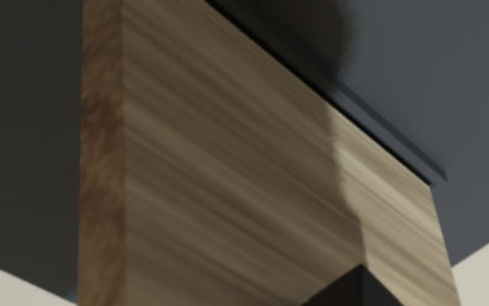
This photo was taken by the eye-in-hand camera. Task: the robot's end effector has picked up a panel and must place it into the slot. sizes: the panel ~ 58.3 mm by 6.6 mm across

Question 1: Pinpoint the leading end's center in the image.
(283, 93)

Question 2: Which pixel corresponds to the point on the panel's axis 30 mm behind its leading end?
(309, 257)

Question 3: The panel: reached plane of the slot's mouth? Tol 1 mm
yes

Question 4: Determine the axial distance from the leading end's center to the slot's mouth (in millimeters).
0 mm

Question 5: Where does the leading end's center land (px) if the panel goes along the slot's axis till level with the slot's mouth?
(283, 93)

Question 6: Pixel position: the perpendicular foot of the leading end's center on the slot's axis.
(283, 94)

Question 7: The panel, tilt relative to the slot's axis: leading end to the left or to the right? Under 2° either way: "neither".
neither

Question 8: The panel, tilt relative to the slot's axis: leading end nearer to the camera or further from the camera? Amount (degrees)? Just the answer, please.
0°
